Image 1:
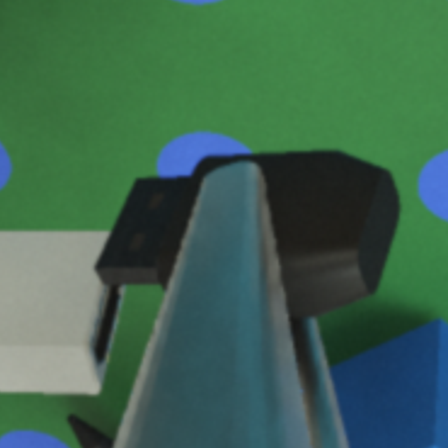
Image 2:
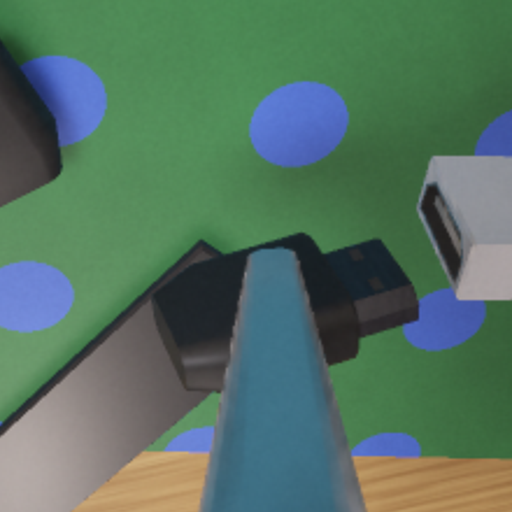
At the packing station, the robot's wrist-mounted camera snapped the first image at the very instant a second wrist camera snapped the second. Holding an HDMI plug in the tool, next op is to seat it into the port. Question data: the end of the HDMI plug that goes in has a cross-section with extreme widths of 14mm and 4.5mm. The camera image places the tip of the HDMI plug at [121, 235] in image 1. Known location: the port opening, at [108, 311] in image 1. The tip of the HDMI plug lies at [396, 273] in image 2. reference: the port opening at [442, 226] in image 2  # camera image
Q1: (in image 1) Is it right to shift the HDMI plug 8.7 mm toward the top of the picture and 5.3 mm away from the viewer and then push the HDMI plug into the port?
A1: Not yet. That move goes the wrong way. Tilt the HDMI plug's rear end 16° away from the viewer, pivoting on its tip. Move the HDMI plug 8.7 mm toward the bottom of the picture and 5.3 mm away from the viewer. Then slide it straight in.
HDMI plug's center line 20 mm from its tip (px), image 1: [282, 232]
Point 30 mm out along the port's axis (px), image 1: [365, 315]
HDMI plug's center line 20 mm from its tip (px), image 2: [250, 317]
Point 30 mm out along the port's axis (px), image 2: [201, 225]
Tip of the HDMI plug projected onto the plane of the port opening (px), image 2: [417, 273]
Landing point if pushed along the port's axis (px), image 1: [96, 235]

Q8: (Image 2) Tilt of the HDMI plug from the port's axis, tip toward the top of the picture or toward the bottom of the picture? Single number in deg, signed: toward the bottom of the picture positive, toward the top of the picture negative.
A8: -16

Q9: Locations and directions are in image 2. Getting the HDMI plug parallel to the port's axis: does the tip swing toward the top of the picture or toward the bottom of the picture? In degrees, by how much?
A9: Down, 16°
